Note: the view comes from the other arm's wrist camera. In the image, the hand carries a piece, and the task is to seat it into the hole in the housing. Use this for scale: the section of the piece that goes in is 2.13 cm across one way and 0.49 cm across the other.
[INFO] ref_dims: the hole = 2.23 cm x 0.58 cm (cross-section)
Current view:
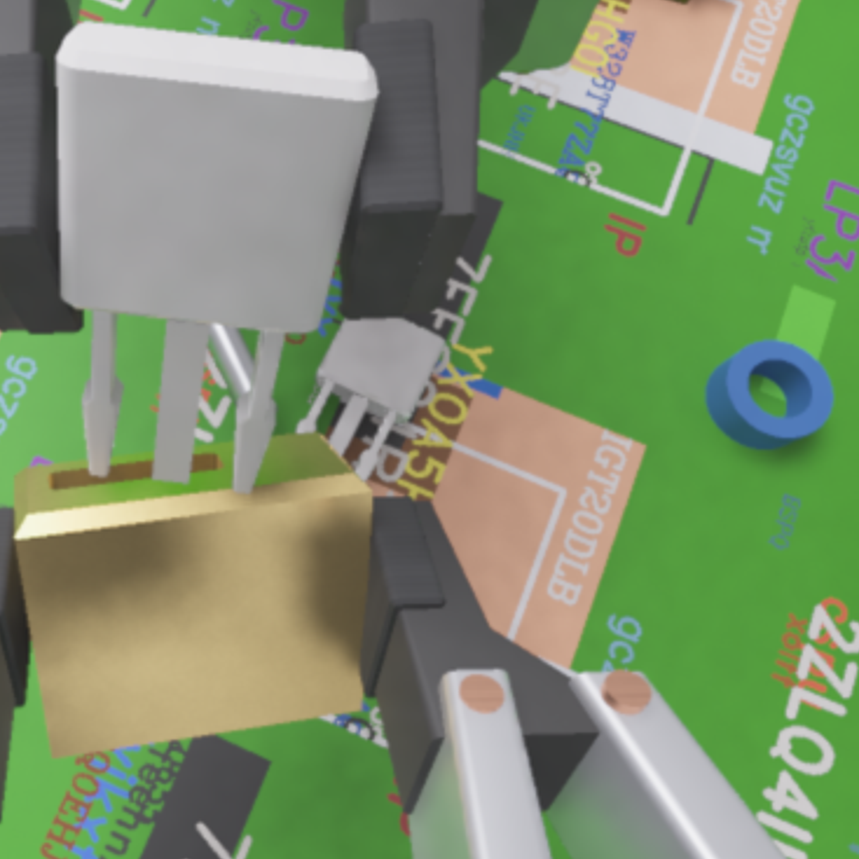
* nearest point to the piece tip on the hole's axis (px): x=133, y=452

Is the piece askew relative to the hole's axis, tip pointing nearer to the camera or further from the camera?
further

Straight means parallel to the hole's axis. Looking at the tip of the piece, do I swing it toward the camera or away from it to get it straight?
Toward

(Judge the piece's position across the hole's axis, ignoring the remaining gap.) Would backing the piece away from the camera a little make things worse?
No

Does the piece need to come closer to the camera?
No.

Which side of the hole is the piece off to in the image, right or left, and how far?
Right, 4 mm

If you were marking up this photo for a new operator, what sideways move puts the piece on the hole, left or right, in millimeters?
Left, 4 mm
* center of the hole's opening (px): x=135, y=470

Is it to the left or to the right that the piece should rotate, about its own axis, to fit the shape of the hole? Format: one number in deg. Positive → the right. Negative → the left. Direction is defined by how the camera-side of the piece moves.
14

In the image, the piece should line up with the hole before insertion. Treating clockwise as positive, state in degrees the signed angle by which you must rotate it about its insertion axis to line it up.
-14°

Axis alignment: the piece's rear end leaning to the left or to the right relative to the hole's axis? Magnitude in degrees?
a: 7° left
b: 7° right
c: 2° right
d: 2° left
b
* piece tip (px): x=171, y=469
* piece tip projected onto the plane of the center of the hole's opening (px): x=173, y=489
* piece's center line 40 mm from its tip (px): x=210, y=135
